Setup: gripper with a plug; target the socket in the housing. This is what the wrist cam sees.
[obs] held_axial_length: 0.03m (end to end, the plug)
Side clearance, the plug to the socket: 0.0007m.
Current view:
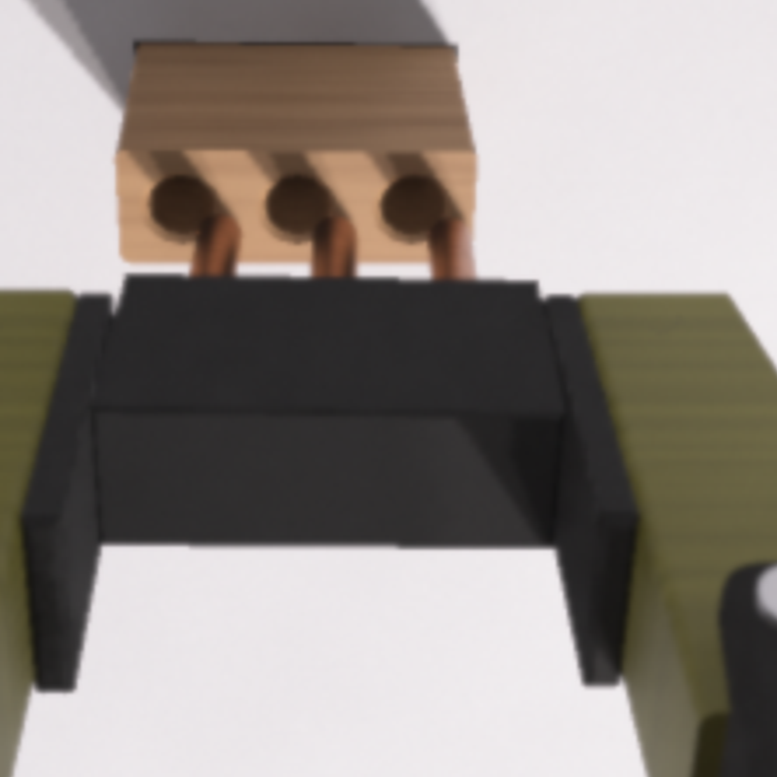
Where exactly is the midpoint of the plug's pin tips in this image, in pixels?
(335, 236)
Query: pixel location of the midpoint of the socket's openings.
(297, 208)
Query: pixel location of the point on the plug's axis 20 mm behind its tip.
(330, 383)
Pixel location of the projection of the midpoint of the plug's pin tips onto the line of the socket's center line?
(297, 212)
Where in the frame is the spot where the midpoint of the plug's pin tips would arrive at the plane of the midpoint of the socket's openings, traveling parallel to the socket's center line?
(334, 233)
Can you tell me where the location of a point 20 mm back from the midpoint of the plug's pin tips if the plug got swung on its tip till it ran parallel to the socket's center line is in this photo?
(342, 396)
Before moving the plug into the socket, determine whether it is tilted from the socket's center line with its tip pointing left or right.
right
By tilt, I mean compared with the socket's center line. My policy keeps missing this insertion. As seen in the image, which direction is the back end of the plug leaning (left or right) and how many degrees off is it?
Left, 1.9 degrees
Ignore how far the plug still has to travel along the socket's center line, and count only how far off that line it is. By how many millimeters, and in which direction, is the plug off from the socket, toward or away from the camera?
2 mm away from the camera
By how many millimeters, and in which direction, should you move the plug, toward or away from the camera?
2 mm toward the camera
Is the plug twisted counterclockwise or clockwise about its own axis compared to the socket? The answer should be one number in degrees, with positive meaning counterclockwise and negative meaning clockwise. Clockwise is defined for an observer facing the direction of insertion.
0.0
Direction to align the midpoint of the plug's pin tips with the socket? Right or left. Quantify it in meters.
0.003 m left
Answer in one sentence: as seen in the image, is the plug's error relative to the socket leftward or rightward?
Its error is rightward.
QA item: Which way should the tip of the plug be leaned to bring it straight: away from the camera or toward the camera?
The tip should be leaned 2.6° toward the camera.
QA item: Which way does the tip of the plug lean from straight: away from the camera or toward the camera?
The tip leans 2.6° away from the camera.
